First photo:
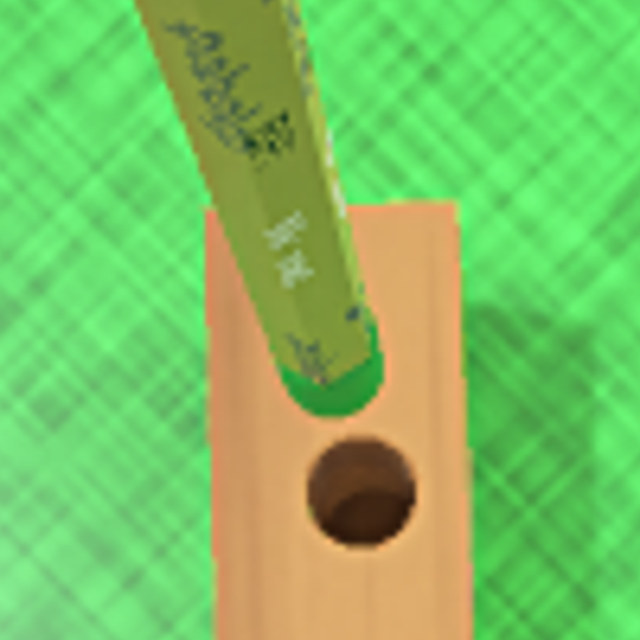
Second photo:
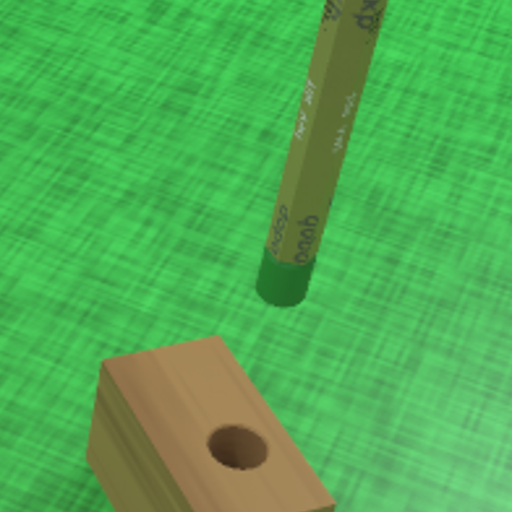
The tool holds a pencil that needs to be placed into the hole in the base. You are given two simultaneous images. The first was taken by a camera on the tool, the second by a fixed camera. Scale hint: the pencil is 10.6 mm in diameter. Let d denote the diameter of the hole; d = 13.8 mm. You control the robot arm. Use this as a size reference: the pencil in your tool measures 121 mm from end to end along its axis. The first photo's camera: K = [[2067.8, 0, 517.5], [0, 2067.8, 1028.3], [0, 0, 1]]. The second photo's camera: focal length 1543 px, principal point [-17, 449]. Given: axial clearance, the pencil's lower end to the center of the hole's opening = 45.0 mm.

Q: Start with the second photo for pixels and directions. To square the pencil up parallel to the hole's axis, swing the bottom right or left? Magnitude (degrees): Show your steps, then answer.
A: Bottom at [279, 293]
50 mm back along its center line: [333, 88]
If it were straight, that would be at [335, 87]
The difference has a component of 1.3 px left
At about 5.5 px/mm, that's 1.3 / 5.5 = 0.2 mm
Its top leans asin(0.2 / 50) = 0° that way
Final answer: 0°
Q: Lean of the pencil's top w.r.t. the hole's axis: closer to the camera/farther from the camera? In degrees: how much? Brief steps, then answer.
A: Bottom at [279, 293]
50 mm back along its center line: [333, 88]
If it were straight, that would be at [335, 87]
The difference has a component of 1.0 px closer to the camera
At about 2.91 px/mm, that's 1.0 / 2.91 = 0.3 mm
Its top leans asin(0.3 / 50) = 0° that way
Final answer: 0°
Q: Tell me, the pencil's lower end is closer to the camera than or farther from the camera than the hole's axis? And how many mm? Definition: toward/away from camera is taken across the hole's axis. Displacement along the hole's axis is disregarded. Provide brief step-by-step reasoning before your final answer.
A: The second photo: bottom at [279, 293], hole at [238, 446]
The first photo: bottom at [333, 370], hole at [360, 491]
Let g be the gap along the axis, d the offset away from the second photo's camera, and s the offset to the right in the second photo
s ≈ 0.1 mm
In the second photo it looks 32.9 mm out along the axis: 0.71 g + 0.7 d = 32.9
In the first photo it looks 0.8 mm across the axis (right is positive): 0.79 d + 0.61 s = 0.8
Solving: g = 45.4 mm, d = 0.9 mm
Final answer: farther, 0.9 mm
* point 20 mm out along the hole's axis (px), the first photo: [347, 446]
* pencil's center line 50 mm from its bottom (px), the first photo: [271, 170]
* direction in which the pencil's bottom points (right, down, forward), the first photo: [0.01, 0.00, 1.00]
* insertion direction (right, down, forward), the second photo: [-0.07, 0.69, 0.72]
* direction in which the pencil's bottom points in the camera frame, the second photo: [-0.06, 0.69, 0.73]
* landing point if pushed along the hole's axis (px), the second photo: [239, 443]
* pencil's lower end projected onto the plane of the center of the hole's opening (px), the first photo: [365, 485]
